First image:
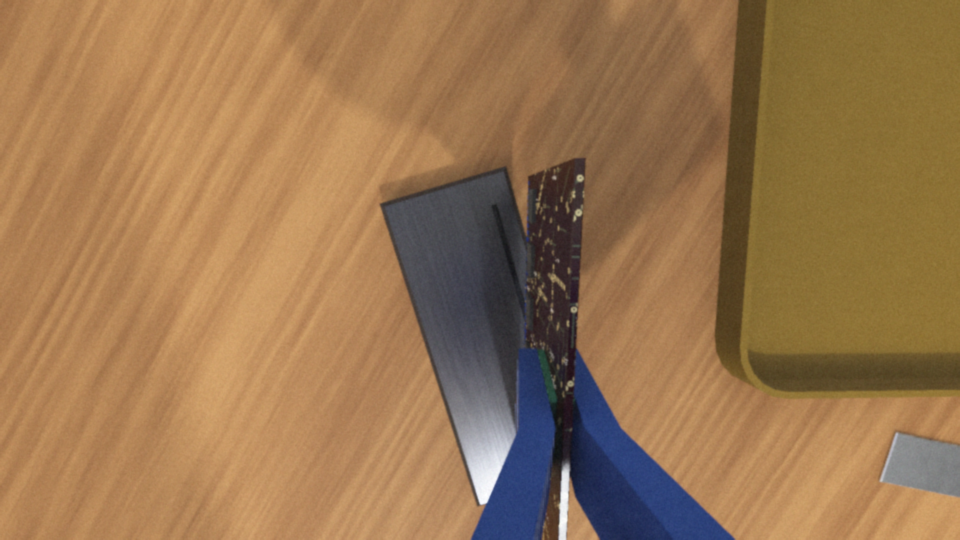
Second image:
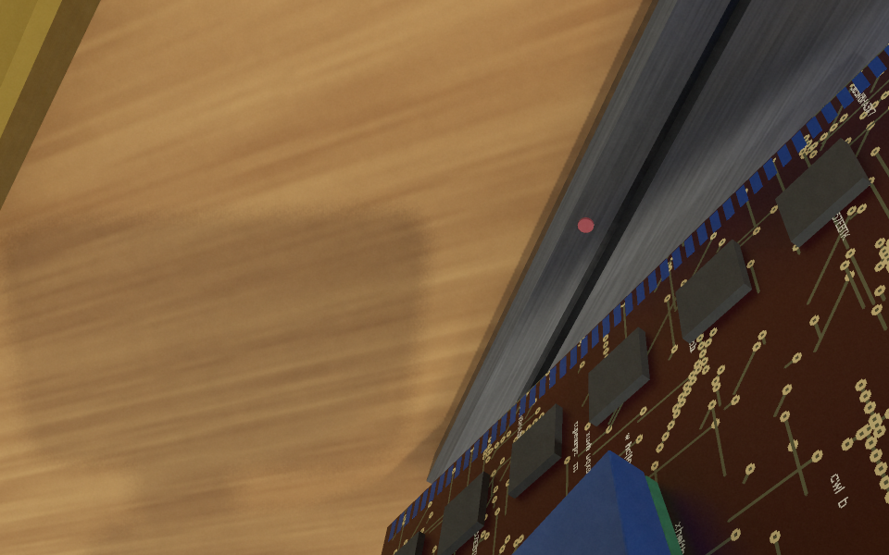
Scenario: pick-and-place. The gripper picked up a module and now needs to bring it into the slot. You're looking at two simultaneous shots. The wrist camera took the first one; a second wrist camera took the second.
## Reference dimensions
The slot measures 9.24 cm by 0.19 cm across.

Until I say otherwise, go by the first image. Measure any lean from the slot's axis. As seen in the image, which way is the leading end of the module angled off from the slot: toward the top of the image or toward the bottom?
top
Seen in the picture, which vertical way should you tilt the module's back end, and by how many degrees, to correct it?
Up, 5°
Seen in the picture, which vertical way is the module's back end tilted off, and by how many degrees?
Down, 5°
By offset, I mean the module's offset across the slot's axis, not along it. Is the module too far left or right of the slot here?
left
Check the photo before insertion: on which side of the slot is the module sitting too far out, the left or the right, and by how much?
The left, 3.7 mm
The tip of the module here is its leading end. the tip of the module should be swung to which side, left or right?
left
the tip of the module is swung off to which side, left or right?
right
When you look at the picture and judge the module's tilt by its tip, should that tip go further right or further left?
The tip should go further left.
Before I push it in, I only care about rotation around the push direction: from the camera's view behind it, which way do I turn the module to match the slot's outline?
Counterclockwise
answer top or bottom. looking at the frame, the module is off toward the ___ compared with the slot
top
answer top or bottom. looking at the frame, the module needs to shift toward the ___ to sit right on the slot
bottom
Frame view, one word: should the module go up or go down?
down
